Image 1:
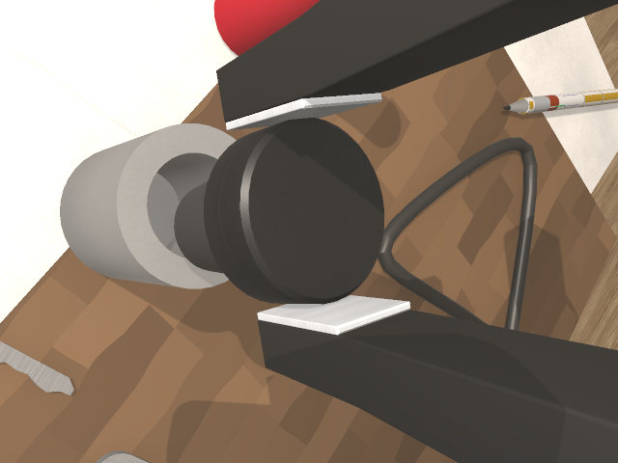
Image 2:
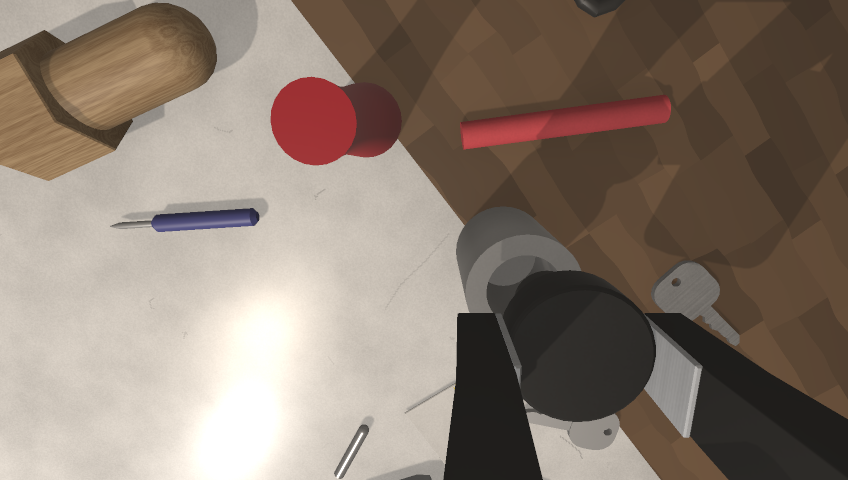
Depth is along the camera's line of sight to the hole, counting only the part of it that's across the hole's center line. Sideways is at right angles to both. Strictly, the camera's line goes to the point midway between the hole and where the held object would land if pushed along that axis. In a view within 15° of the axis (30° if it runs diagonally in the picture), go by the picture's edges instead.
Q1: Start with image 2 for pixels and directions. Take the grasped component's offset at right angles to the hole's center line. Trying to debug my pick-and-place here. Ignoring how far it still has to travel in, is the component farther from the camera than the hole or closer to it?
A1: Farther
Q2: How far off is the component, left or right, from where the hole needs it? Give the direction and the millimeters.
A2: 4.1 mm right
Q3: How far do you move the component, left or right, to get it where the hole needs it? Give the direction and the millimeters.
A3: 4.1 mm left
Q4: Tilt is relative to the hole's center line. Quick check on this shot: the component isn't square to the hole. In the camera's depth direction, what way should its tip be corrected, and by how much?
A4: Toward the camera, 5°
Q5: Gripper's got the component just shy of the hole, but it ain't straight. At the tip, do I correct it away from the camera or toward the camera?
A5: Toward
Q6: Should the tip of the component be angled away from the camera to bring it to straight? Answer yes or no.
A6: no
